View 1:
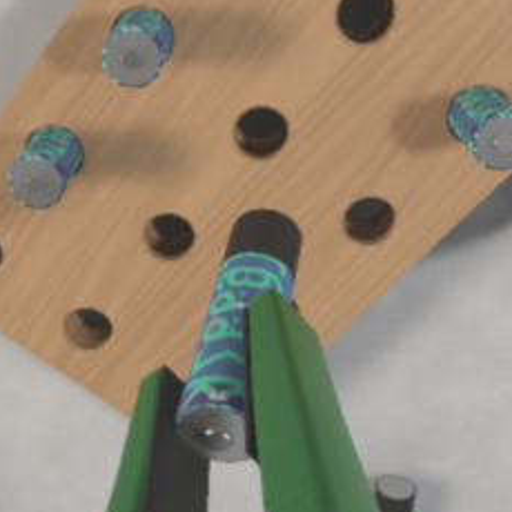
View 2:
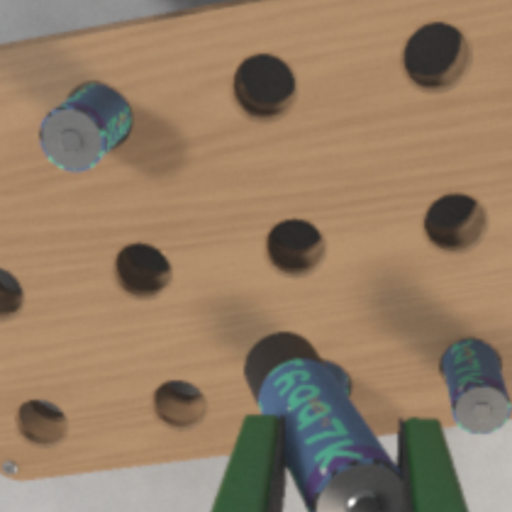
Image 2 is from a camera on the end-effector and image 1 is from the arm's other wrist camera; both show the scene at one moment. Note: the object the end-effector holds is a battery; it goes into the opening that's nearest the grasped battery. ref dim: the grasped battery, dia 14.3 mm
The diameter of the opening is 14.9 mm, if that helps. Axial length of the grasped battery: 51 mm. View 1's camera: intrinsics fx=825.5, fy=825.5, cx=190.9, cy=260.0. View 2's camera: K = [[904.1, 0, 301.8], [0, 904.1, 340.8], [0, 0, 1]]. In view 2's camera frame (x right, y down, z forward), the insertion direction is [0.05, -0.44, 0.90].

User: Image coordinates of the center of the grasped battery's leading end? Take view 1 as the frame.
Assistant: [266, 236]
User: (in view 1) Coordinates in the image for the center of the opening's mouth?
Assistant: [261, 134]
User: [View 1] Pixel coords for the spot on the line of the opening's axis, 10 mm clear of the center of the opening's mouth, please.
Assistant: [262, 146]
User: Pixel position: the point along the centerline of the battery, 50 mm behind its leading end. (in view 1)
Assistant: [218, 435]
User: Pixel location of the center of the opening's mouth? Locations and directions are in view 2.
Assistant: [294, 248]
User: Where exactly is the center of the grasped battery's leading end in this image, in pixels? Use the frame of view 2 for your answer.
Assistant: [280, 366]
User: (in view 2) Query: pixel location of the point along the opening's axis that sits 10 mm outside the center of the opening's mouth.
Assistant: [292, 262]
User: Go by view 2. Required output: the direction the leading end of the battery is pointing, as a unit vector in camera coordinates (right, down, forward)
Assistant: [-0.25, -0.36, 0.90]
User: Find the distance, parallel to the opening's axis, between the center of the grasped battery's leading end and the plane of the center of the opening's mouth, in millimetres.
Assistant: 63.8 mm
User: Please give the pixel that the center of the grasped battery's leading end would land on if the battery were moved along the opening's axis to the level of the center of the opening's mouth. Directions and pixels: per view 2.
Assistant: [298, 247]
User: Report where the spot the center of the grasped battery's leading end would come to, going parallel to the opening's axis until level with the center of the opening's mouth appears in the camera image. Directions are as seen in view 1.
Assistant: [258, 137]
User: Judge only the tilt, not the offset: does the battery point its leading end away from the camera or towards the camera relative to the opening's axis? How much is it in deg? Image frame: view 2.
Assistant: Away, 7 degrees
